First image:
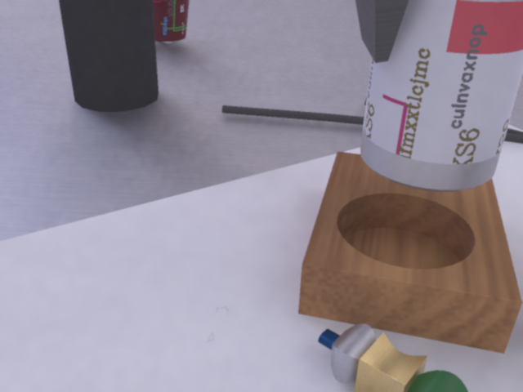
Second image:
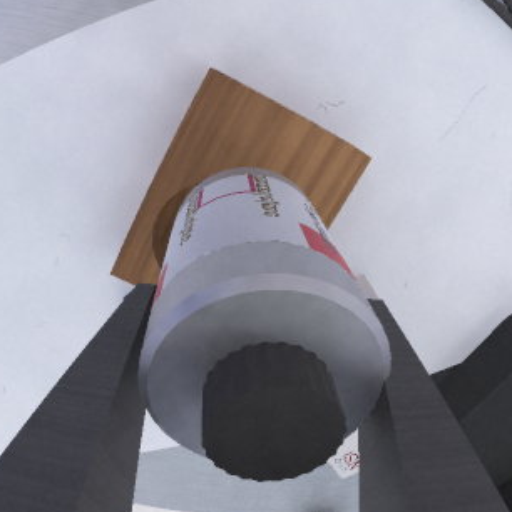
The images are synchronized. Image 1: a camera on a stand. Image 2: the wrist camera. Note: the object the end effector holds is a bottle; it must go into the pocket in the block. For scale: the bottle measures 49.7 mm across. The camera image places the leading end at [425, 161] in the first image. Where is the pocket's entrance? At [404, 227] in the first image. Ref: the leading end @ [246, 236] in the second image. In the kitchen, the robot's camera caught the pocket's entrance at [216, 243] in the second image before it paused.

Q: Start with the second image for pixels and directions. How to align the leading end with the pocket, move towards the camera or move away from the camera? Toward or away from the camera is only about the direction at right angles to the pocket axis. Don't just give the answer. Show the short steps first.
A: The second image: leading end at [246, 236], pocket at [216, 243]
The first image: leading end at [425, 161], pocket at [404, 227]
Let g be the gap along the axis, d the offset away from the second image's camera, and s the offset to the right in the second image
s ≈ 11.1 mm
In the second image it looks -2.7 mm out along the axis: 0.39 g + 0.92 d - 0.07 s = -2.7
In the first image it looks 26.0 mm out along the axis: 0.85 g - 0.44 d + 0.3 s = 26.0
Solving: g = 21.0 mm, d = -11.0 mm
Final answer: Away
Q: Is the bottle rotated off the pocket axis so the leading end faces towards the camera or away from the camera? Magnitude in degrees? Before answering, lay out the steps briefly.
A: If it were straight, the bottle would be seen about 22° from end-on
It's seen about 22° from end-on
Its back end leans 22 - 22 = 0°
Final answer: 0°
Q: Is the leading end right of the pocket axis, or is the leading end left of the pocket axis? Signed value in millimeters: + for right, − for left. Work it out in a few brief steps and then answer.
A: Leading end at [246, 236], pocket at [216, 243]
Gap along the axis ≈ 21.0 mm
Pushed straight in, it lands at [243, 215]
Its miss has a component of 28.3 px right
Scale that way ≈ 2.56 px/mm
Offset = 28.3 / 2.56 = 11.1 mm
Final answer: 11.1
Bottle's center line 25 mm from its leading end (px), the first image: [437, 99]
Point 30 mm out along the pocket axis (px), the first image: [417, 156]
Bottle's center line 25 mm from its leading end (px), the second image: [250, 268]
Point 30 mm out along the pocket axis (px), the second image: [215, 278]
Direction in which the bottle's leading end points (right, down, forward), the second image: [-0.10, -0.37, 0.93]
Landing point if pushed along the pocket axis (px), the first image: [415, 208]
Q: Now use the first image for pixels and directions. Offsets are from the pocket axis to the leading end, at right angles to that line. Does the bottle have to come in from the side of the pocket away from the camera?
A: Yes
